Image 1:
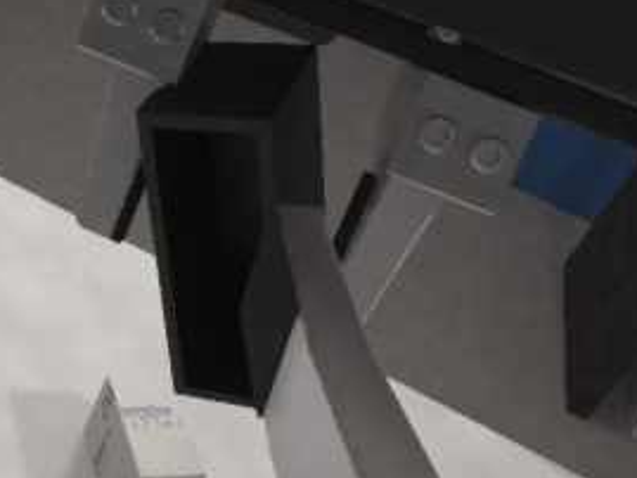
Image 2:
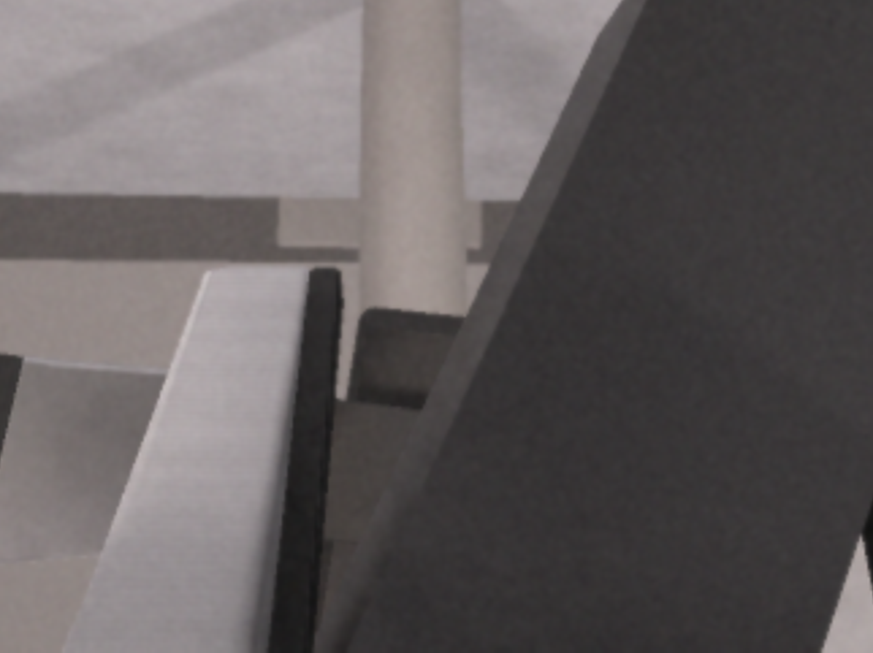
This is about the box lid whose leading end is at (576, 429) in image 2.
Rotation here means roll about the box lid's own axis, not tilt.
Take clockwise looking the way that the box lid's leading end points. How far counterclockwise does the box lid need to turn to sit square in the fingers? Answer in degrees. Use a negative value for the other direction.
25
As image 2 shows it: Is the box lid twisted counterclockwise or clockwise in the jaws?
Clockwise
